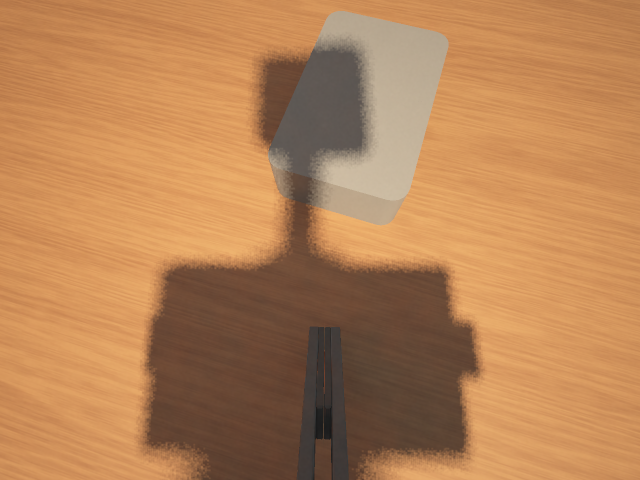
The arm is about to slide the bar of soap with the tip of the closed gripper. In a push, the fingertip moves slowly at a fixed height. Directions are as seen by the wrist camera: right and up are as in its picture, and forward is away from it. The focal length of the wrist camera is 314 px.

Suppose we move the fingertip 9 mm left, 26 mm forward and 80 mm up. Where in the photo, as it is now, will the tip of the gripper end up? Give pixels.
(305, 151)

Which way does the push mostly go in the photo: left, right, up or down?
up

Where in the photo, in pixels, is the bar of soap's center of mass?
(360, 115)

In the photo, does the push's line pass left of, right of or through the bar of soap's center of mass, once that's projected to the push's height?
Left of it

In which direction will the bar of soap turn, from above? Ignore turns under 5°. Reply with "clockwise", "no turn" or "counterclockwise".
clockwise

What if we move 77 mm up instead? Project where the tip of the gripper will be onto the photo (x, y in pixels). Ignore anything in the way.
(324, 141)
